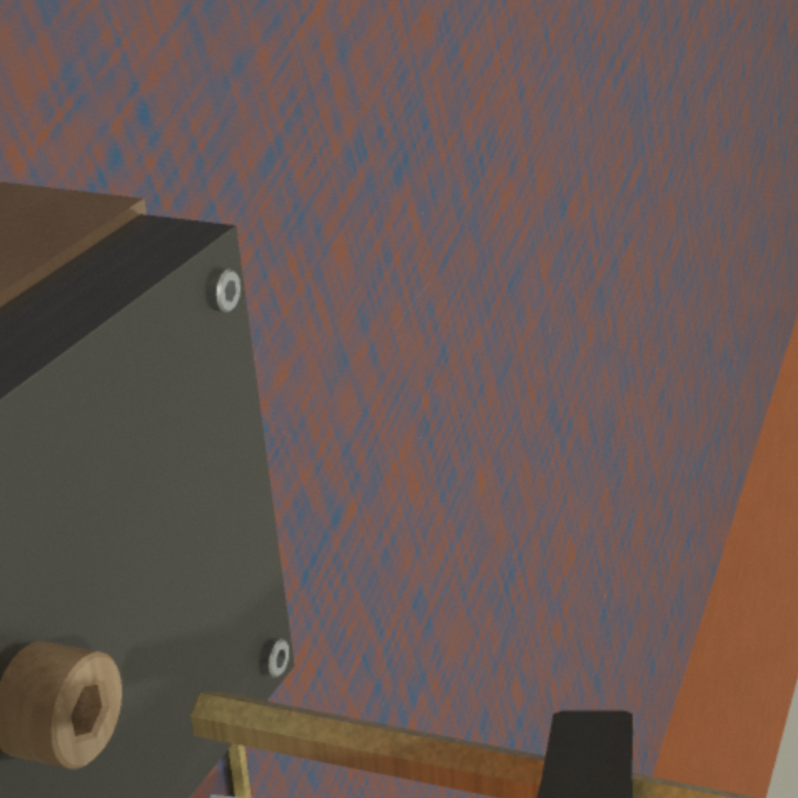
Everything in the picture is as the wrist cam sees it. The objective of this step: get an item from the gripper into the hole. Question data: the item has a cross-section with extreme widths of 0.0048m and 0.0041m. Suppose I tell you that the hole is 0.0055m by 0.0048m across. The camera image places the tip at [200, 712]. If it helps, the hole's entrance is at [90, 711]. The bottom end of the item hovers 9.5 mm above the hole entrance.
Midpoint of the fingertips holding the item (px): [594, 752]
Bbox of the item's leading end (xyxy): [188, 690, 213, 734]
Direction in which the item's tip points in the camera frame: [-0.96, -0.14, 0.25]
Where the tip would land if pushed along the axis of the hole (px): [115, 695]
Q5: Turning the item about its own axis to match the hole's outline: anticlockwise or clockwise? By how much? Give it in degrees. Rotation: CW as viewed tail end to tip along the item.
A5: 0°
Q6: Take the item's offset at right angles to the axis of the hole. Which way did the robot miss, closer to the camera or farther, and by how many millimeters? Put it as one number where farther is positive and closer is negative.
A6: +3.7 mm
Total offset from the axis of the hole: 4.1 mm
